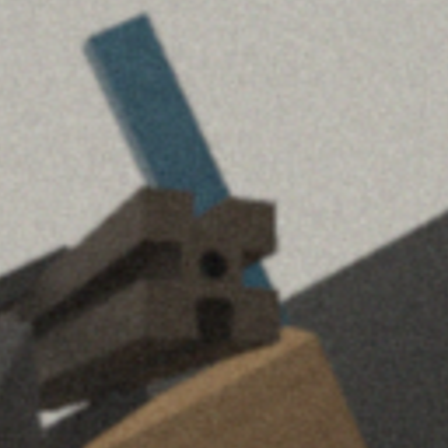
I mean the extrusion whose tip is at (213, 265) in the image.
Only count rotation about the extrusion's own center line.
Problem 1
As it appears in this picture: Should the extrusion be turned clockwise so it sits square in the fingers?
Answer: no
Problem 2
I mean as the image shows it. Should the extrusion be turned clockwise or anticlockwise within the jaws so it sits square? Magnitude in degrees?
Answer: anticlockwise, 31.5 deg
